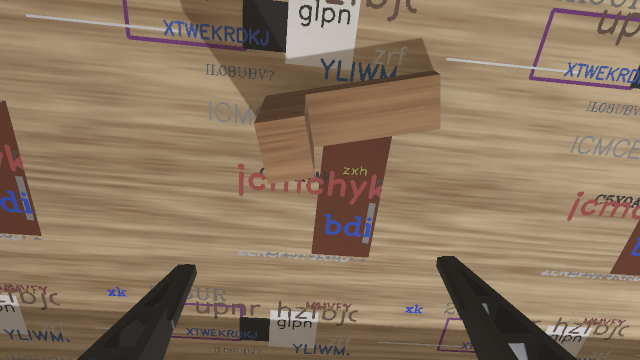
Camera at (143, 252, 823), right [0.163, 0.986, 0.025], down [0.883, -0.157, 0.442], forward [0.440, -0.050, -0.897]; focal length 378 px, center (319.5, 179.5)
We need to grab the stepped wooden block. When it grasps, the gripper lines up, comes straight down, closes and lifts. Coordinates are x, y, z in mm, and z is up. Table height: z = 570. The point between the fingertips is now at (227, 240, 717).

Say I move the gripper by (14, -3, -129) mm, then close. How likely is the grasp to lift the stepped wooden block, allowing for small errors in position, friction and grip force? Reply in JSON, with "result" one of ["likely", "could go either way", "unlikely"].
{"result": "could go either way"}

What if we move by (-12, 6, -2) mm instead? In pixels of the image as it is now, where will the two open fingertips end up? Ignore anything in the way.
(204, 235) and (450, 228)

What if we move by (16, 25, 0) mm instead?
(276, 292) and (505, 285)

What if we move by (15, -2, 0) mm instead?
(203, 300) and (431, 293)

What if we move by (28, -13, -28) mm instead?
(203, 280) and (389, 275)

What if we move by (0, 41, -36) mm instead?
(312, 199) and (506, 194)

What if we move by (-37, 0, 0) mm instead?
(159, 173) and (432, 165)

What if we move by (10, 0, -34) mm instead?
(224, 236) and (413, 230)

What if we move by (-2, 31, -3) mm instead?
(282, 244) and (520, 237)
